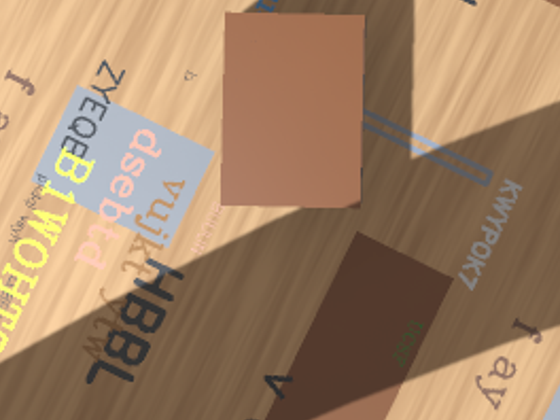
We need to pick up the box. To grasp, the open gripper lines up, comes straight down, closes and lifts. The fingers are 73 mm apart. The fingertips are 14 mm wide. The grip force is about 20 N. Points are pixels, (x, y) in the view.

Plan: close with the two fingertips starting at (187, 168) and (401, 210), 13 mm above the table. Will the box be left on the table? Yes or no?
No
